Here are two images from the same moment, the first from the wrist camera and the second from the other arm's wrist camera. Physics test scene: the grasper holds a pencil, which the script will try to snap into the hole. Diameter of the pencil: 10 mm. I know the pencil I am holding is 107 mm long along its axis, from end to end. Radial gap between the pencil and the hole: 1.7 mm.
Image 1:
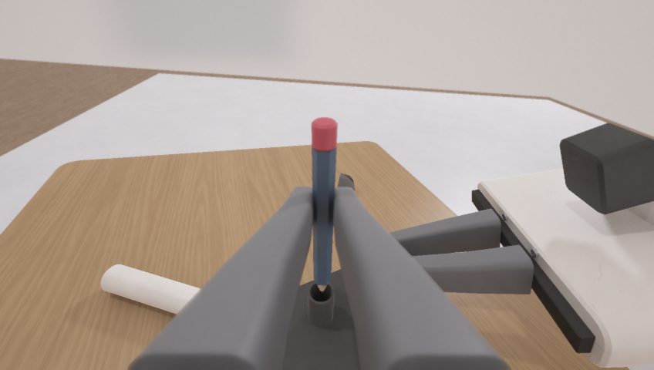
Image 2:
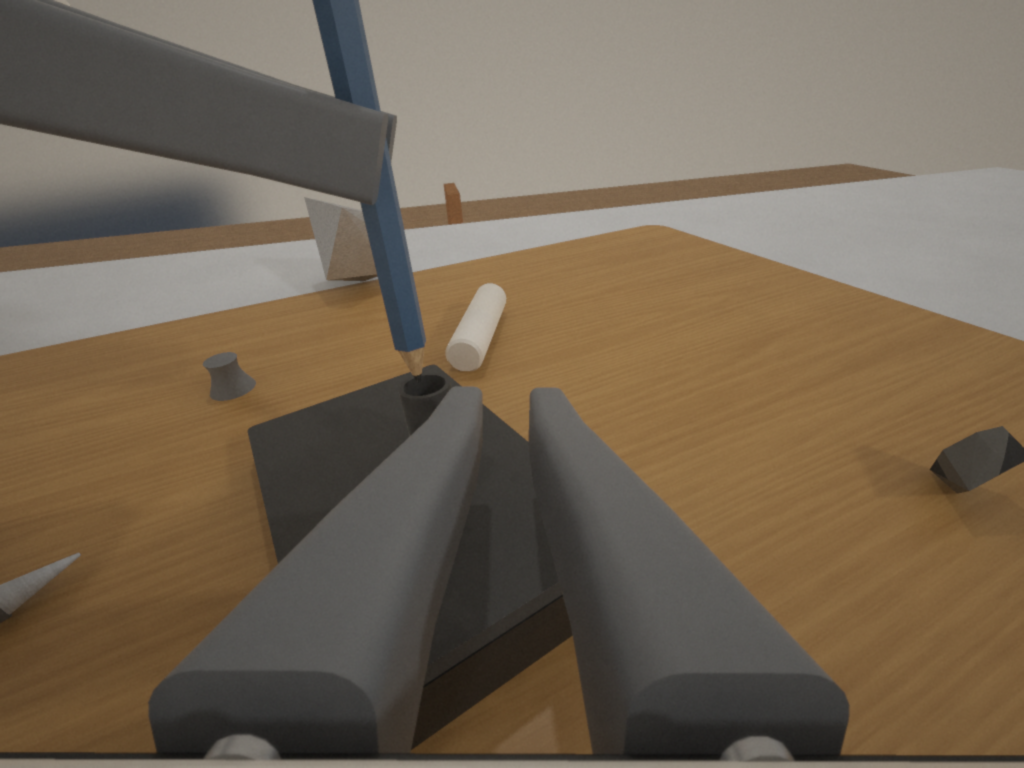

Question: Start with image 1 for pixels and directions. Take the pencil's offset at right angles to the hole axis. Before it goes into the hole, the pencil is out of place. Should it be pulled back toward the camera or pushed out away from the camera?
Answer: Pushed out
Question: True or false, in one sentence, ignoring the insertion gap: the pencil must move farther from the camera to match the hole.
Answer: True, it must move farther from the camera.
